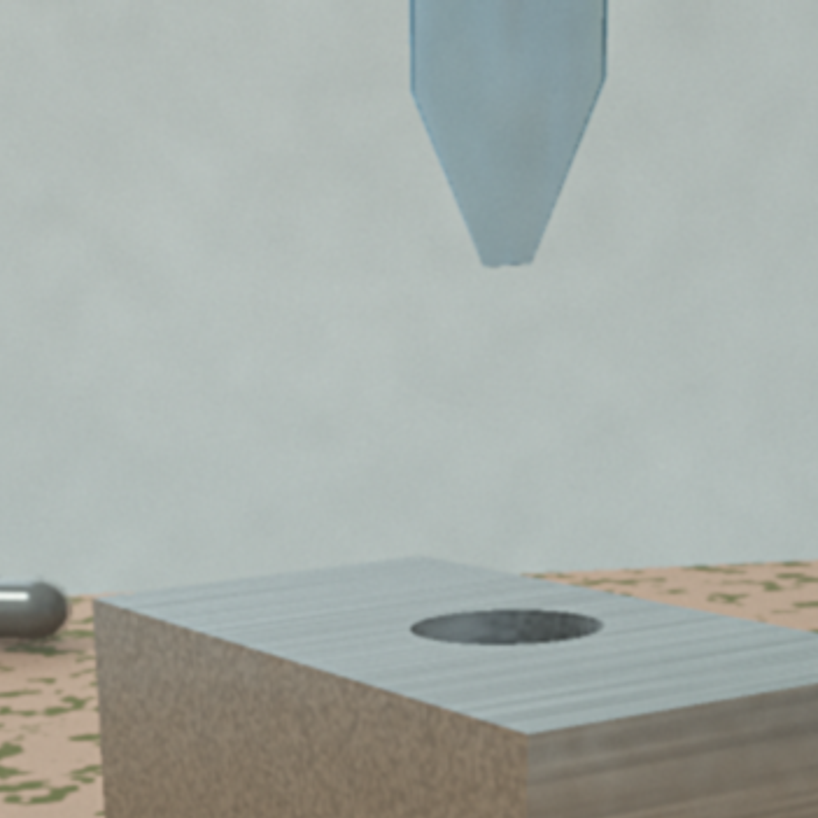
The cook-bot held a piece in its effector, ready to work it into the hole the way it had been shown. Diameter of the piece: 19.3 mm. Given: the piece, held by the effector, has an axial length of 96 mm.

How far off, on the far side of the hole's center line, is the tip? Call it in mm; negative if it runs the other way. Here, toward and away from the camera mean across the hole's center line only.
0
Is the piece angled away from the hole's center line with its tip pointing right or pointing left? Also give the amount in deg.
0°
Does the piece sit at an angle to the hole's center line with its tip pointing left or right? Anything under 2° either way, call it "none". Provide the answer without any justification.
none
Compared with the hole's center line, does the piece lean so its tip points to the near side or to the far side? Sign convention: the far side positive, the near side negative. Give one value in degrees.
0
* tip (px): (507, 265)
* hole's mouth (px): (506, 626)
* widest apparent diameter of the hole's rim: 195 px
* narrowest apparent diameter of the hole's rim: 36 px
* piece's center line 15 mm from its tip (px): (507, 110)
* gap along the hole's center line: 37 mm
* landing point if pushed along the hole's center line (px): (506, 626)
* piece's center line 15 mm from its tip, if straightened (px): (507, 110)
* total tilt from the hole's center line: 0°
